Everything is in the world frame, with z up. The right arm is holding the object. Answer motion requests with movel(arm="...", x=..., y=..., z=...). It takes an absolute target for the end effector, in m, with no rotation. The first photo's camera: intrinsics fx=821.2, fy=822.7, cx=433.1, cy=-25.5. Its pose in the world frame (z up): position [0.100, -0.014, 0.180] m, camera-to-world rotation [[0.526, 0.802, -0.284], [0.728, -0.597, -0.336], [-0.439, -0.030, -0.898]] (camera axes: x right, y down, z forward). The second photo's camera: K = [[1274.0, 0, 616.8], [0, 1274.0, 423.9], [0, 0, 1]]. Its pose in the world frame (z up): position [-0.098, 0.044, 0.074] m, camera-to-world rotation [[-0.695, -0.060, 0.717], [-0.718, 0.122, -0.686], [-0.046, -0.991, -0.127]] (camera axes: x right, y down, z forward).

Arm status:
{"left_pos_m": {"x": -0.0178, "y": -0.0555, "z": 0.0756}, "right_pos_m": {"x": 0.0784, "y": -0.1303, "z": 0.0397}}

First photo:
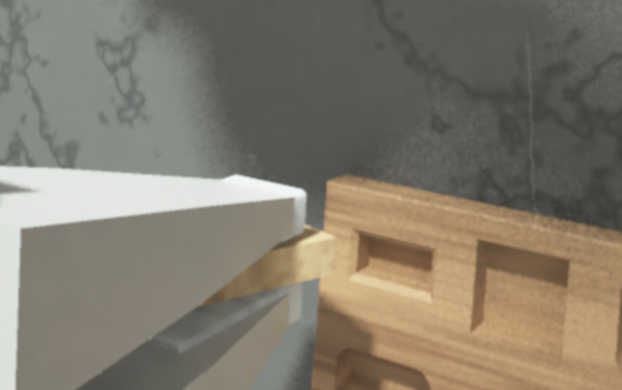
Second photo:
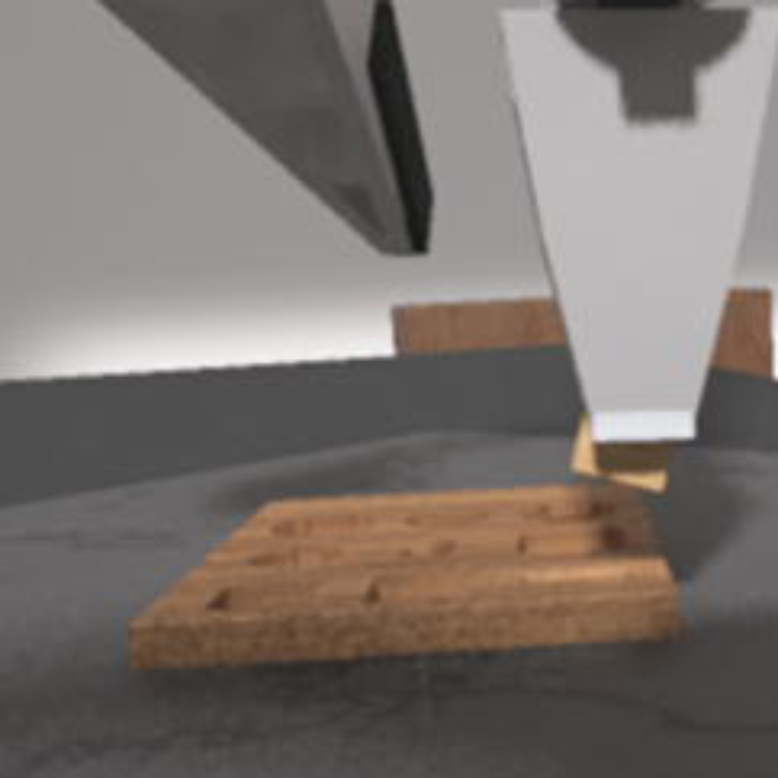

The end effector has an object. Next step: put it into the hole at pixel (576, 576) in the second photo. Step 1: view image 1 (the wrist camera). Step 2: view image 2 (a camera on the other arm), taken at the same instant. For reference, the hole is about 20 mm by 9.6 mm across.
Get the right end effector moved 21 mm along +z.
movel(arm="right", x=0.0784, y=-0.1303, z=0.0607)
